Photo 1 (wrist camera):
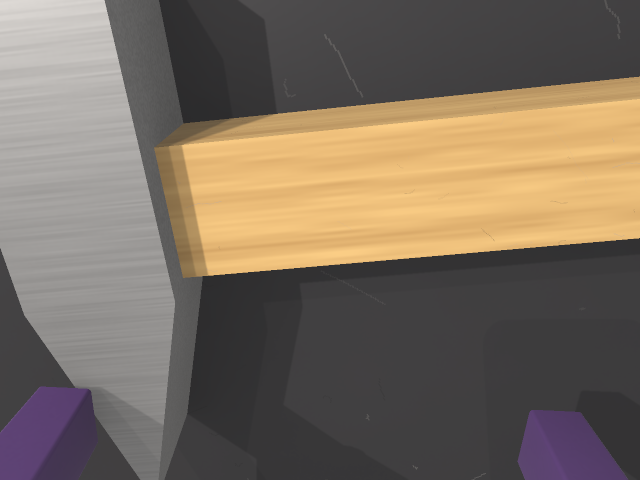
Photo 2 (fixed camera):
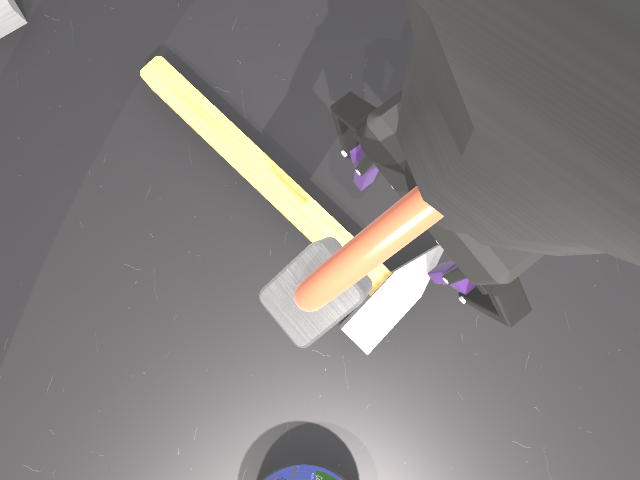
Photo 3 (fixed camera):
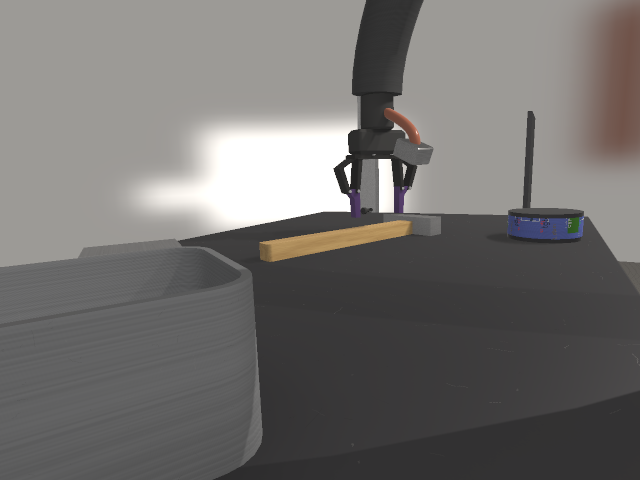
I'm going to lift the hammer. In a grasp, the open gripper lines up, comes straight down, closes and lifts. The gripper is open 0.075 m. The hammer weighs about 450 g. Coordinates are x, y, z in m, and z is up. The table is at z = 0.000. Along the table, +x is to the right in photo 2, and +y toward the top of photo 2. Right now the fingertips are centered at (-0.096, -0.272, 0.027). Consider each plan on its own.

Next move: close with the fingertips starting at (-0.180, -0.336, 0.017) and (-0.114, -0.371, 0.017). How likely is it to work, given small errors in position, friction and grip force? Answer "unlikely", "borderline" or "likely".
unlikely

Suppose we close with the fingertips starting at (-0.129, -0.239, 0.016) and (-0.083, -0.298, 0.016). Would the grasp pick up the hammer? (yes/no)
no

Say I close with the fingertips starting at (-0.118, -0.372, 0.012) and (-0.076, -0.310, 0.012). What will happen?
A finger hits the hammer on the way in.

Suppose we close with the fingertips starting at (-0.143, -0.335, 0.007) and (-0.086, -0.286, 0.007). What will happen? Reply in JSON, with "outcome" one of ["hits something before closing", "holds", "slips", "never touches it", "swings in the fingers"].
{"outcome": "holds"}

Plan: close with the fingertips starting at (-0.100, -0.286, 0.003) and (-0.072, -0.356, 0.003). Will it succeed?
Yes

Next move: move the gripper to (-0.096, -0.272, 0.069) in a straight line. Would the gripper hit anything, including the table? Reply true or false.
false
